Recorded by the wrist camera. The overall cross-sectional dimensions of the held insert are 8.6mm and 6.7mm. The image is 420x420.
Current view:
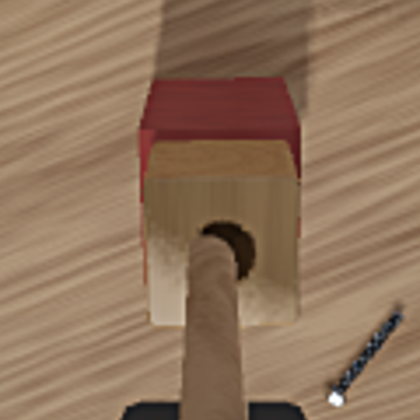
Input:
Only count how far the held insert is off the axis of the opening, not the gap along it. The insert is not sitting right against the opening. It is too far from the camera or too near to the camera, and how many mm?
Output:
Too far from the camera, by 1.0 mm.
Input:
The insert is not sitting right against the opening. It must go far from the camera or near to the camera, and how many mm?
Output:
Near to the camera, by 1.0 mm.
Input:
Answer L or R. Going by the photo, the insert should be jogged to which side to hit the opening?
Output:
R
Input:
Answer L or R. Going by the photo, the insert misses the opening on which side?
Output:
L
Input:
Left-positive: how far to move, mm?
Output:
-2.4 mm
